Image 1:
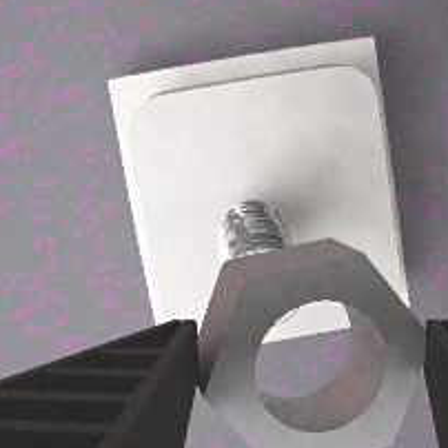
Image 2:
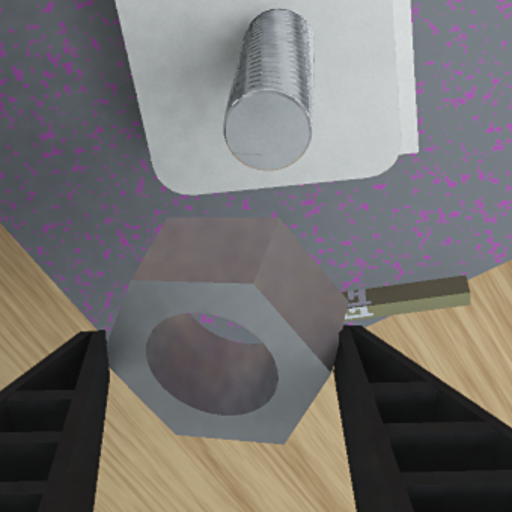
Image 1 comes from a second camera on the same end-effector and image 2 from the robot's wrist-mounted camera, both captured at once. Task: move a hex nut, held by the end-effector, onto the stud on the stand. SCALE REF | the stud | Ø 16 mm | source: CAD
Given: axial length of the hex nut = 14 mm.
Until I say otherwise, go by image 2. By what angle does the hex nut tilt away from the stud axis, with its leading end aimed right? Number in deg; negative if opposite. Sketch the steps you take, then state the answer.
Leading end at (239, 296)
10 mm back along its center line: (218, 346)
If it were straight, that would be at (232, 343)
The difference has a component of 13.1 px left
At about 8.05 px/mm, that's 13.1 / 8.05 = 1.6 mm
Its back end leans asin(1.6 / 10) = 9° that way, so its leading end points right
Answer: 9
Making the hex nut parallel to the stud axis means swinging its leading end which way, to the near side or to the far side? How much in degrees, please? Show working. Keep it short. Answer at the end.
If it were straight, the hex nut would be seen about 36° from end-on
It's seen about 42° from end-on
Its back end leans 42 - 36 = 6° to the far side, so its leading end points to the near side
Answer: far side, 6°
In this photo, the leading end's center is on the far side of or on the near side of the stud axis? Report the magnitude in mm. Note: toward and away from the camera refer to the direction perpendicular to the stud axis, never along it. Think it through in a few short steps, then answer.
Image 2: leading end at (239, 296), stud at (267, 132)
Image 1: leading end at (292, 339), stud at (264, 288)
Let g be the gap along the axis, d the offset away from image 2's camera, and s the offset to the right in image 2
s ≈ -0.9 mm
In image 2 it looks 22.1 mm out along the axis: 0.41 g + 0.91 d + 0.01 s = 22.1
In image 1 it looks 7.6 mm out along the axis: 0.29 g - 0.92 d - 0.28 s = 7.6
Solving: g = 42.2 mm, d = 5.3 mm
Answer: far side, 5.3 mm
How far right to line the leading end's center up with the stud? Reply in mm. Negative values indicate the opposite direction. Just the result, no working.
0.9
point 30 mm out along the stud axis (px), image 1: (276, 344)
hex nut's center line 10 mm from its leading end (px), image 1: (313, 360)
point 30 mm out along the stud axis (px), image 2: (256, 218)
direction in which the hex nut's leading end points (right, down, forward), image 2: [0.26, -0.56, 0.79]
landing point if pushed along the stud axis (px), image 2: (258, 158)
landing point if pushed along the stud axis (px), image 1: (271, 262)
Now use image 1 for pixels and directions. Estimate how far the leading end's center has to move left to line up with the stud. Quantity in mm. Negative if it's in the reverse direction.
2.5
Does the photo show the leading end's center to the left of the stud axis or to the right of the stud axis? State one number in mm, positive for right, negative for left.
2.5
